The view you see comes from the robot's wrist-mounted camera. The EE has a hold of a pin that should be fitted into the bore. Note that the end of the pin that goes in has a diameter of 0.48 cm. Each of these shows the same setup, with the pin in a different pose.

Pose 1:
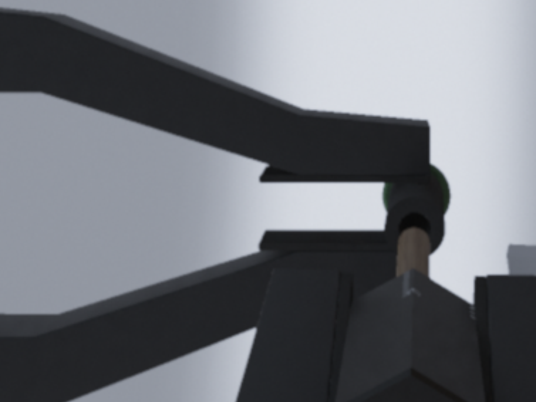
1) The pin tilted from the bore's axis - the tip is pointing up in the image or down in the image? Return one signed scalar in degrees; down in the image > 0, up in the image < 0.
-5
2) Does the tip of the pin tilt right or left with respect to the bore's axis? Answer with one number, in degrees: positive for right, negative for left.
0
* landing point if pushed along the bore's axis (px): [414, 227]
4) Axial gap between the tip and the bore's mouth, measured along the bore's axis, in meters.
Unclear from nearly end-on: roughly 0.008 to 0.031 m. A look from the side would help.

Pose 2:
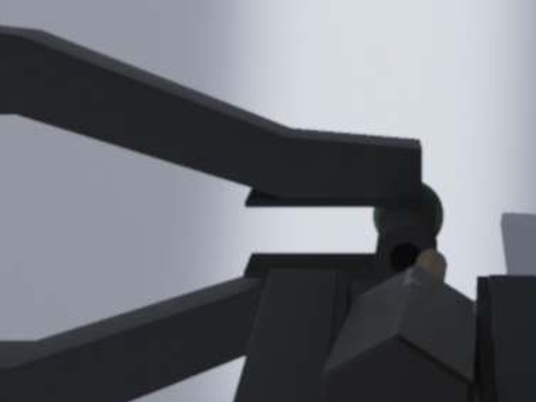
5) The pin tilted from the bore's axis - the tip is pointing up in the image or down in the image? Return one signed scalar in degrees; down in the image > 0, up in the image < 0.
1
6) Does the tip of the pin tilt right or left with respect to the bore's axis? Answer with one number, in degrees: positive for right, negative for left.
3
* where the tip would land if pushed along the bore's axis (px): [431, 257]
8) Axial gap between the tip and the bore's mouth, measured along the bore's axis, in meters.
Unclear from nearly end-on: roughly 0.000 to 0.022 m. A look from the side would help.

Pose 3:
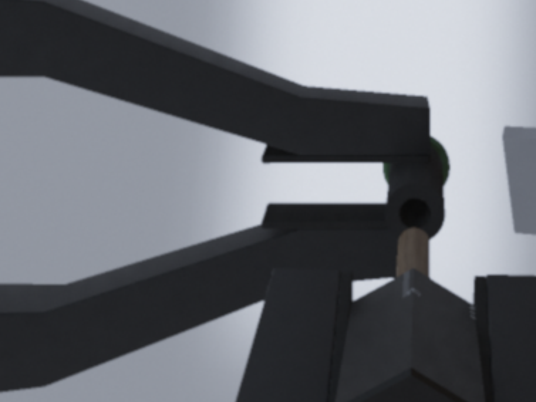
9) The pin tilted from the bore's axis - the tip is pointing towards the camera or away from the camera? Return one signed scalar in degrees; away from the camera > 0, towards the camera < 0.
0
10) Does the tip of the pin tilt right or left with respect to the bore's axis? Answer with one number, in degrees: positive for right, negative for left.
0
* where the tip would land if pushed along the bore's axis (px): [414, 214]
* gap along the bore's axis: 0.017 m

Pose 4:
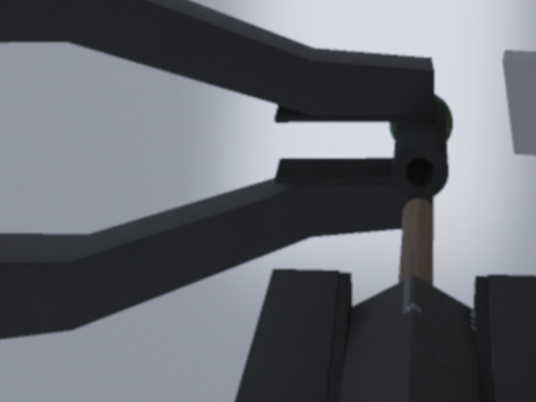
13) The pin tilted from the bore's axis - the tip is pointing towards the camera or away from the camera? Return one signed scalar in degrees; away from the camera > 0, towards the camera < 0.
-4
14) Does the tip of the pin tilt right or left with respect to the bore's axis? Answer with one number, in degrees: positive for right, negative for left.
1
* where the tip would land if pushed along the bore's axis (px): [419, 159]
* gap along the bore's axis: 0.029 m

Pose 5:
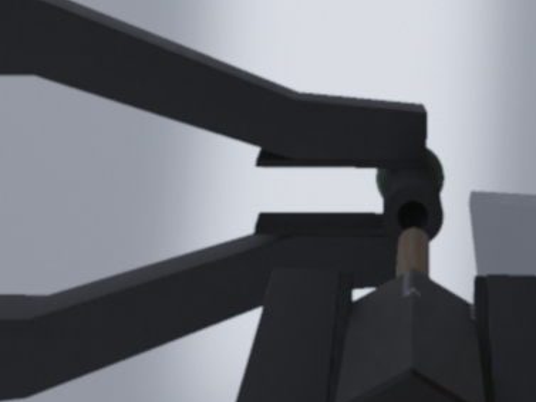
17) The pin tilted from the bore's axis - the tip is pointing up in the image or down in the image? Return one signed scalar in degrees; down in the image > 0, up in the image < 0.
-3
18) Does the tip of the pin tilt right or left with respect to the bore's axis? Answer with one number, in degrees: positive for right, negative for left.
1
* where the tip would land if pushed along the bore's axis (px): [412, 224]
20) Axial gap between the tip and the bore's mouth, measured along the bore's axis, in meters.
Unclear from nearly end-on: roughly 0.008 to 0.030 m. A look from the side would help.

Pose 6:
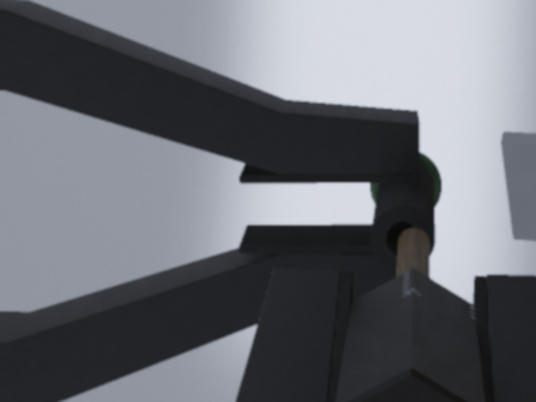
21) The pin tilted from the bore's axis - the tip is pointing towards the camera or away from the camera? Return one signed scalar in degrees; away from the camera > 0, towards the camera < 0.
0
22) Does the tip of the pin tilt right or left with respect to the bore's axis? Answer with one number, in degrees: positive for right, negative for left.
0
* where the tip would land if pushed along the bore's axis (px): [414, 240]
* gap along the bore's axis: 0.002 m

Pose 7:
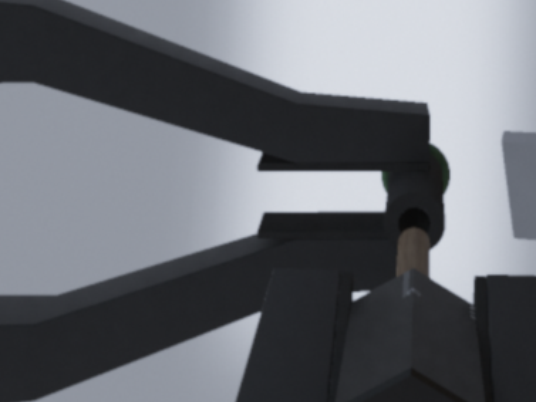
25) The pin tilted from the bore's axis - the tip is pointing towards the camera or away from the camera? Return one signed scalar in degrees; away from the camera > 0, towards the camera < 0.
0
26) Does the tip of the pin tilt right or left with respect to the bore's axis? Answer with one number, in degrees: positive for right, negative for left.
0
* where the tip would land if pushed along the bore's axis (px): [414, 223]
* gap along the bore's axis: 0.011 m

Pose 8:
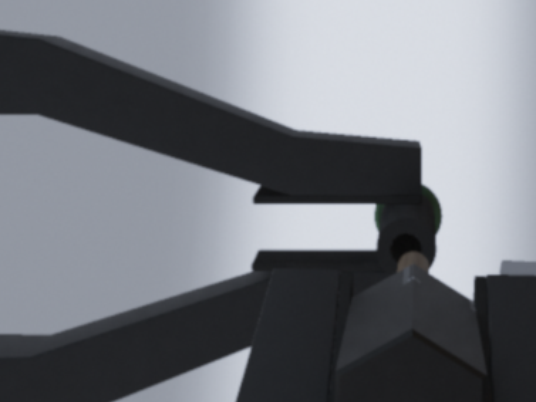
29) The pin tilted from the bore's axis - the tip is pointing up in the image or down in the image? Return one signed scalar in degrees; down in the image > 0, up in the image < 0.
0
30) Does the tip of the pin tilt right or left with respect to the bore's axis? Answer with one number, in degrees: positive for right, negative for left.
0
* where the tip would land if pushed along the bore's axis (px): [414, 248]
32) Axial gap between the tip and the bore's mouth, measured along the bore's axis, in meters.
Unclear from nearly end-on: roughly 0.011 to 0.033 m. A look from the side would help.
